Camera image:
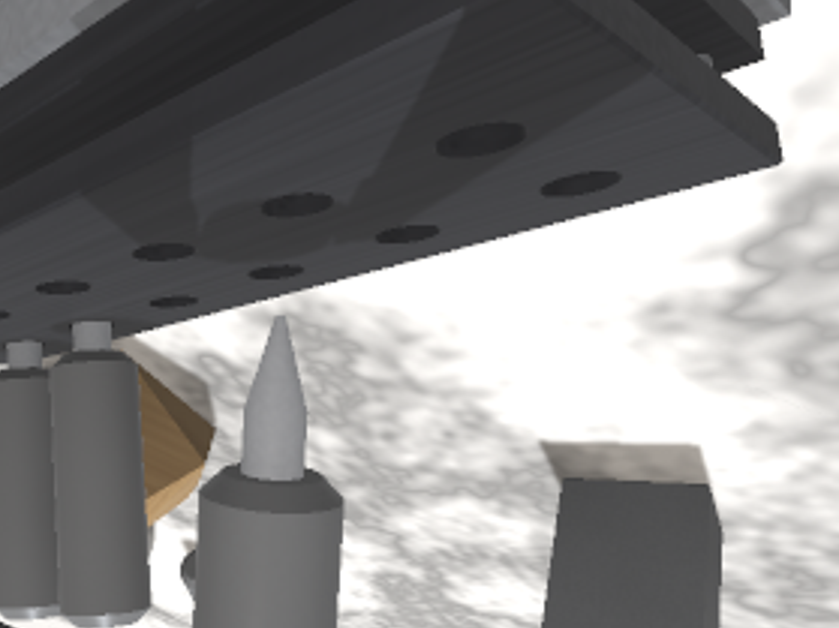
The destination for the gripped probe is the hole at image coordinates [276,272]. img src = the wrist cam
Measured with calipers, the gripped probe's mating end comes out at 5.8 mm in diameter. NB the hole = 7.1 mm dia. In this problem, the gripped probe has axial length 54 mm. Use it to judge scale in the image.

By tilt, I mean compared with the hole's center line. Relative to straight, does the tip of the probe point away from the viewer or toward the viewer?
toward

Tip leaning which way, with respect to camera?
Toward the camera.

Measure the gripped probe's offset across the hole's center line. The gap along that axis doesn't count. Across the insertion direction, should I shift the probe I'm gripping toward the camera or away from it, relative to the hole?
I should shift it away from the camera.

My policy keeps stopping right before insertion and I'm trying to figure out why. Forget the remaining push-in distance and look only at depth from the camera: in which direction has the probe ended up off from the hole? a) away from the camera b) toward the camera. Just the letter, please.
b

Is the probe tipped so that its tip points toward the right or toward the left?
Its tip points toward the right.
